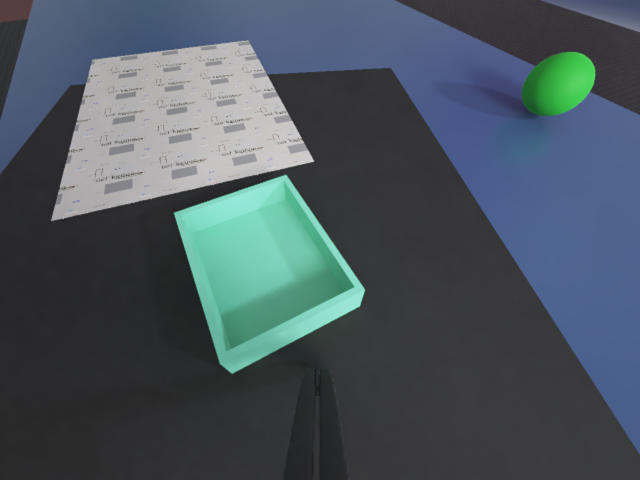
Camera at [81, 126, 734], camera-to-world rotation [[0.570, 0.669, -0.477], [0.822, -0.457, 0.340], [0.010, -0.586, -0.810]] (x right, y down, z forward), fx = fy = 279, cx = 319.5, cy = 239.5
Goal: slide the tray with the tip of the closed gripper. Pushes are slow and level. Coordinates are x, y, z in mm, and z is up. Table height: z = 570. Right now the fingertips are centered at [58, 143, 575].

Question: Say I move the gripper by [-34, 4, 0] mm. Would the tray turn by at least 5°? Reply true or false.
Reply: false
